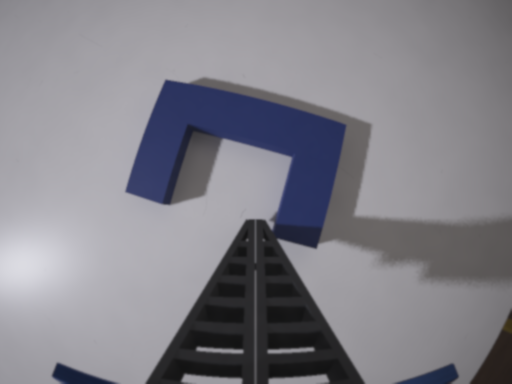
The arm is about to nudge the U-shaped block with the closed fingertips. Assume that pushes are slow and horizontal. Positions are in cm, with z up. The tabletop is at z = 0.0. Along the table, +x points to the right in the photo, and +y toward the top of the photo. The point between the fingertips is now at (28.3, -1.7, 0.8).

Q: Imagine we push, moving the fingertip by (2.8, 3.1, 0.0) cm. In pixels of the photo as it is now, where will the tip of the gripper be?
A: (311, 158)

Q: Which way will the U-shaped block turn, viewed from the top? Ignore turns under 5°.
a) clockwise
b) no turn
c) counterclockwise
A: c

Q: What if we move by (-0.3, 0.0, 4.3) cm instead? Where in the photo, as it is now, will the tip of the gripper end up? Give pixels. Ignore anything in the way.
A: (245, 228)
